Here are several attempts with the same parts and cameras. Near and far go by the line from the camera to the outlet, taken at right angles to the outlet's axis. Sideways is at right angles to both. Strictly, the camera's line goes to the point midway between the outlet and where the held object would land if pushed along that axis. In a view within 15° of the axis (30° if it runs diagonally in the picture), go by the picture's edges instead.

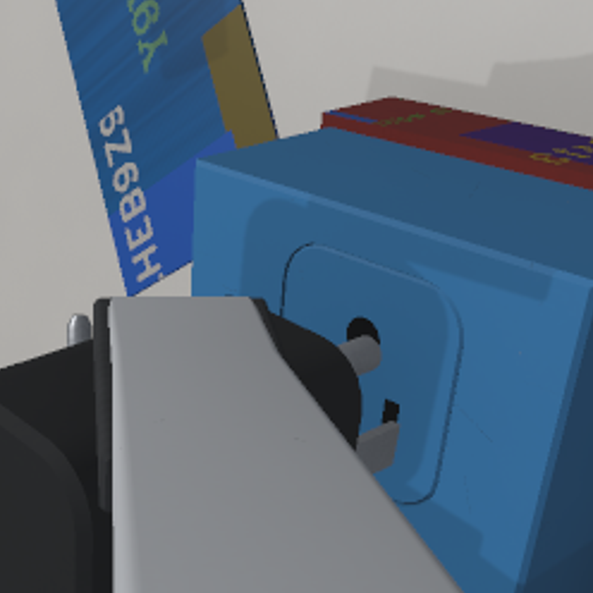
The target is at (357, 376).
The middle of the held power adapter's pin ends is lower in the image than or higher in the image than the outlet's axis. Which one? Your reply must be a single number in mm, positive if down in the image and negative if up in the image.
+2.2
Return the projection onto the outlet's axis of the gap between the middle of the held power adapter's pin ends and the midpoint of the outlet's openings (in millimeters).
2.7

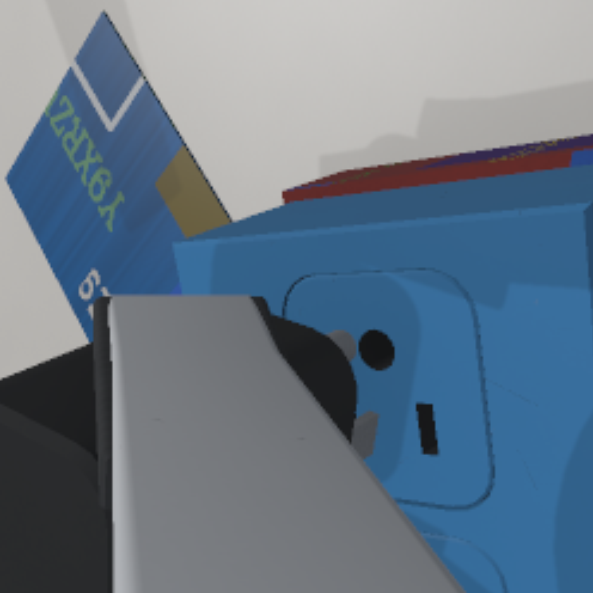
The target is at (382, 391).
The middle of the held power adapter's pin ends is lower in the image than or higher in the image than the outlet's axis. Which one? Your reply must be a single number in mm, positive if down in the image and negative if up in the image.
-3.7
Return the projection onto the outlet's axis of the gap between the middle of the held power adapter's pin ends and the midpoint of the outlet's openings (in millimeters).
2.2

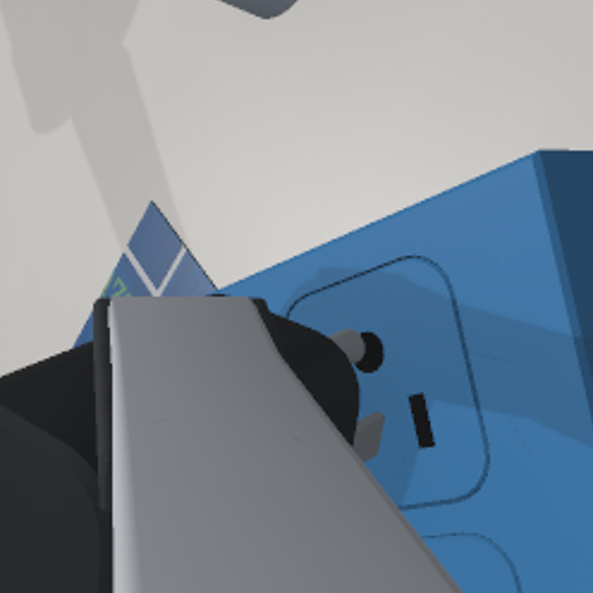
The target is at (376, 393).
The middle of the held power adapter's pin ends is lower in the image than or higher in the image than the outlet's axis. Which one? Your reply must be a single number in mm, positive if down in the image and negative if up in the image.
-2.2
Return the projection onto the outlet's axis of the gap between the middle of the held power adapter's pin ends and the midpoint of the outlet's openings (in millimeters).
3.9

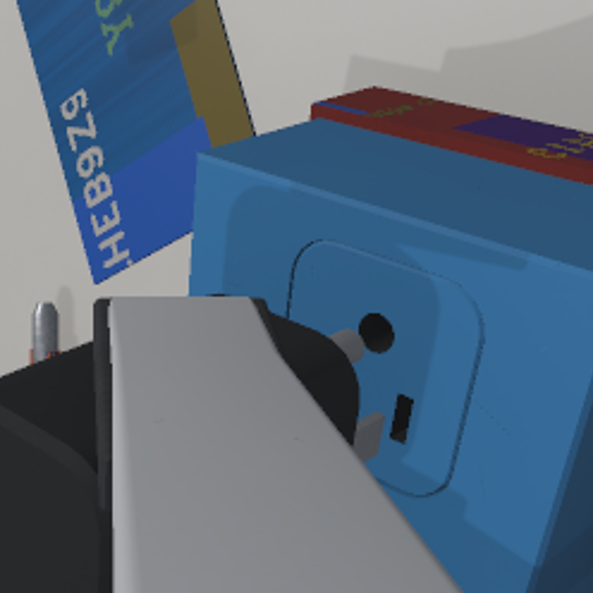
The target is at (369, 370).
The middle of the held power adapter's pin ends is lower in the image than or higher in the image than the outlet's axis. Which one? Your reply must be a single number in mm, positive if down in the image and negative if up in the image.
0.0
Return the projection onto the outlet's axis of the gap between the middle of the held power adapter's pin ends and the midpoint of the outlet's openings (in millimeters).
5.5

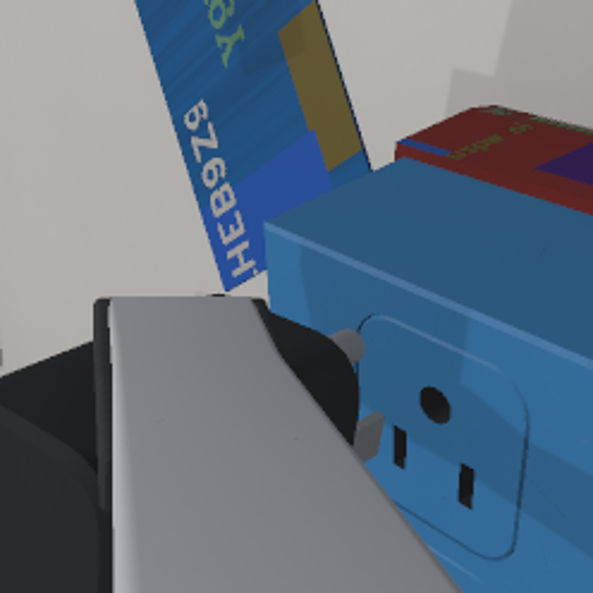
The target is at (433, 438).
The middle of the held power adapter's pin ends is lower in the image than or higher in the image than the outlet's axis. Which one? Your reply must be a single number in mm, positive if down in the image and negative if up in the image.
-12.9
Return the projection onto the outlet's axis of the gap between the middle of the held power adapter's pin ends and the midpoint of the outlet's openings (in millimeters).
10.1

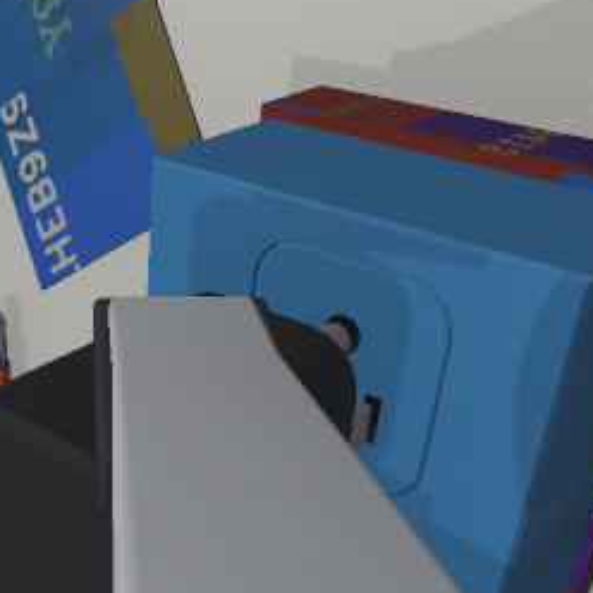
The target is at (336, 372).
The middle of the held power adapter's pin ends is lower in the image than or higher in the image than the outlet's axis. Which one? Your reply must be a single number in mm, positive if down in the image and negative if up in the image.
0.0
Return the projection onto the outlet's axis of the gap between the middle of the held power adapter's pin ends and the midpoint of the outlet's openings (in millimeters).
1.3

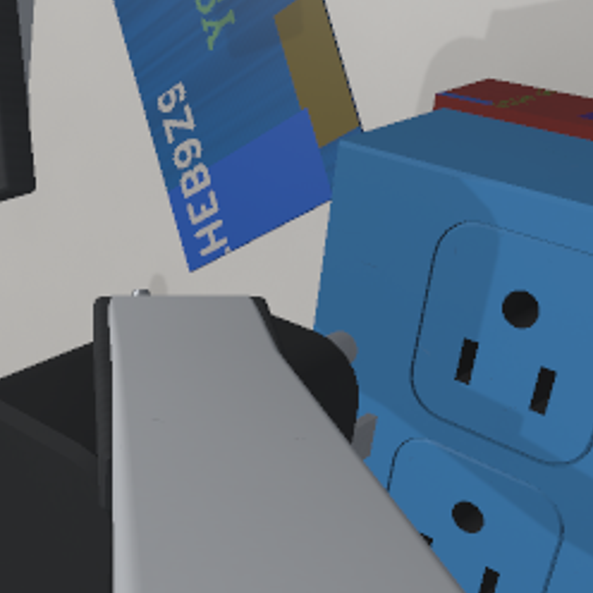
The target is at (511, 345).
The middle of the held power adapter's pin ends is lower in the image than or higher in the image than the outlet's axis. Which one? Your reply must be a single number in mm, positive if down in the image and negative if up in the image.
-6.8
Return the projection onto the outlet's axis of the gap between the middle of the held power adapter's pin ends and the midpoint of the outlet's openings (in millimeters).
29.7

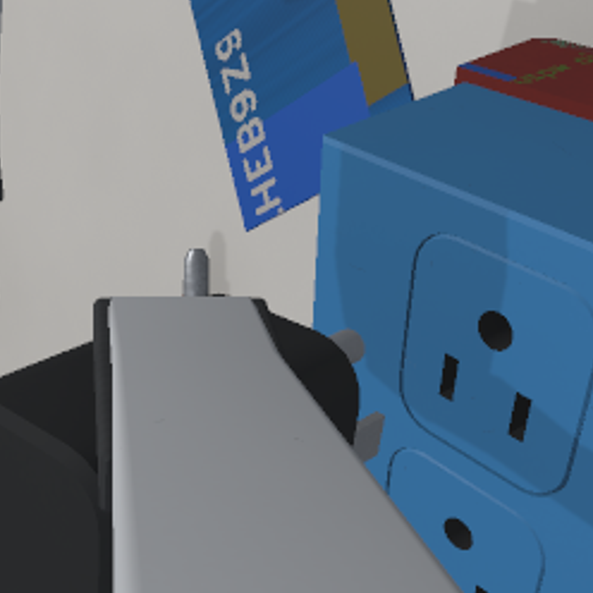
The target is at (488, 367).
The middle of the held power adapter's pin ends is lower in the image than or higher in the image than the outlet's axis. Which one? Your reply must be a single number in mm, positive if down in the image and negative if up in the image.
-6.9
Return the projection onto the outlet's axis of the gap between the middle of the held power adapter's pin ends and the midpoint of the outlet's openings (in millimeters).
17.9
